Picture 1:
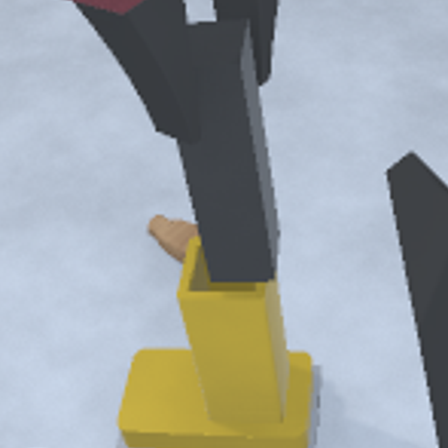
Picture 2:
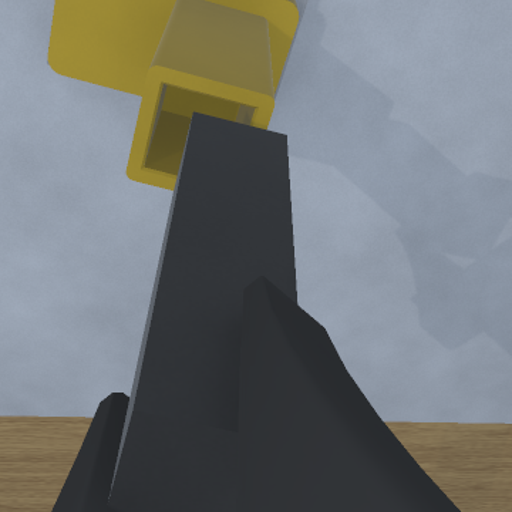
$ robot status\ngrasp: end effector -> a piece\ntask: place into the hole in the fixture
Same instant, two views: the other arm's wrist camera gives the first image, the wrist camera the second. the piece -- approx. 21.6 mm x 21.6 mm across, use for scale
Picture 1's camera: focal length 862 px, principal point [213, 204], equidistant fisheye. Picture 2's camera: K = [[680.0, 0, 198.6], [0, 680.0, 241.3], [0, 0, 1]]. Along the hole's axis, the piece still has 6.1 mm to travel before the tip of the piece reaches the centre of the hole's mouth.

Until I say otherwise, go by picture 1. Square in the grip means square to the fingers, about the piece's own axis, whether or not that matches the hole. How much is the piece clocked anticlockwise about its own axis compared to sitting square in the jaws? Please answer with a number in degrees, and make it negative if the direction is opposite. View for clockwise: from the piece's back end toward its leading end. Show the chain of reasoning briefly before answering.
Across its leading end, its midline runs from [214, 257] to [277, 256]
Square in the fingers, that would run from [220, 245] to [272, 269]
So it's rolled about 30° anticlockwise
Answer: 30
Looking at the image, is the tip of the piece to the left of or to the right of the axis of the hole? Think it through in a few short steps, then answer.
Leading end at [245, 257], hole at [225, 267]
Gap along the axis ≈ 6.1 mm
Pushed straight in, it lands at [248, 269]
Its miss has a component of 21.9 px to the right
Scale that way ≈ 2.93 px/mm
Offset = 21.9 / 2.93 = 7.5 mm
Answer: Right
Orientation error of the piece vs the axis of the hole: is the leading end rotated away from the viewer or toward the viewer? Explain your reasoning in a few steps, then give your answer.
If it were straight, the piece would be seen about 46° from end-on
It's seen about 43° from end-on
Its back end leans 46 - 43 = 3° toward the viewer, so its leading end points away from the viewer
Answer: Away
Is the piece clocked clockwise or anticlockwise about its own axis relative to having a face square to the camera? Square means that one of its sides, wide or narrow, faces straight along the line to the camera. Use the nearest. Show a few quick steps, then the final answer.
Across its leading end, its midline runs from [214, 257] to [277, 256]
Square to the camera, that would run from [214, 263] to [277, 250]
So it's rolled about 13° clockwise
Answer: Clockwise
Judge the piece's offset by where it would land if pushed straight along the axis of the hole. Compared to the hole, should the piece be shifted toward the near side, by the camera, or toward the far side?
Toward the far side, 3.4 mm.
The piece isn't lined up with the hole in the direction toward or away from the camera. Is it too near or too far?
Too near
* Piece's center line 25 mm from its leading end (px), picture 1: [235, 203]
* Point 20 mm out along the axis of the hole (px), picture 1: [216, 224]
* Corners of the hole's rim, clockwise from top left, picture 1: [199, 244], [260, 244], [253, 290], [189, 290]
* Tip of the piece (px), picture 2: [228, 164]
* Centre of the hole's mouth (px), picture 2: [197, 139]
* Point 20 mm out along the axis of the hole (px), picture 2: [191, 177]
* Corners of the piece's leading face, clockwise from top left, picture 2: [193, 111], [286, 134], [260, 213], [173, 192]
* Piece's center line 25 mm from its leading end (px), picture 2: [222, 223]
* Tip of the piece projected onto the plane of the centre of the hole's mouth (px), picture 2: [228, 153]
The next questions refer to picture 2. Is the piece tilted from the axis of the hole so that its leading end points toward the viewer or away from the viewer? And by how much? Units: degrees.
3° toward
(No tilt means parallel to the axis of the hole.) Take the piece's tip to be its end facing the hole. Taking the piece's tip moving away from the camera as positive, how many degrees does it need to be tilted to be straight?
3°
